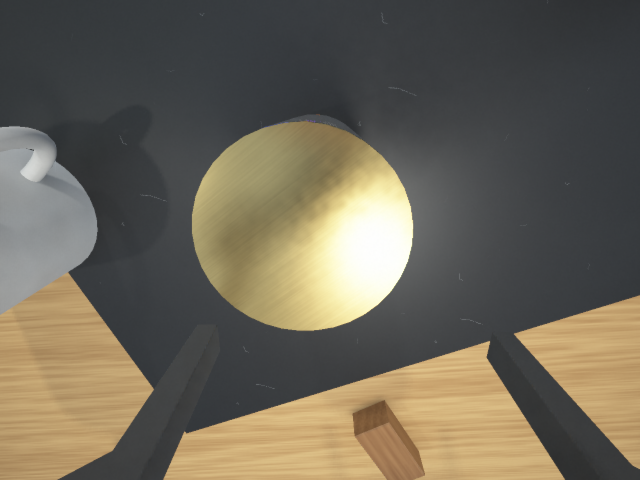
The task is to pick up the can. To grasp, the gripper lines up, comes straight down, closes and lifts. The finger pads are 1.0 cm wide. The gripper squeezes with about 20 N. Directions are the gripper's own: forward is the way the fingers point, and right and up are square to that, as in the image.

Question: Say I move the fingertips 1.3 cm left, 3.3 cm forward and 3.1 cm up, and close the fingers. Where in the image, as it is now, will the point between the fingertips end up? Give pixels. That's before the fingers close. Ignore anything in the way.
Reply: (315, 212)

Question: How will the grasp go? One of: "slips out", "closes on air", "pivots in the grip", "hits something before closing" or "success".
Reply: success

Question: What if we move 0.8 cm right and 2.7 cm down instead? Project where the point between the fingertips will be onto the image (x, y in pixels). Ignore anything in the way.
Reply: (371, 408)

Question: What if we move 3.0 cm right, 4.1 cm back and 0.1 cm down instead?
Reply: (521, 479)

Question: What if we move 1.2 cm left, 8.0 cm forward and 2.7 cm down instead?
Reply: (317, 289)

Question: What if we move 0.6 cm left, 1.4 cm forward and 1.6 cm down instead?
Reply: (333, 353)
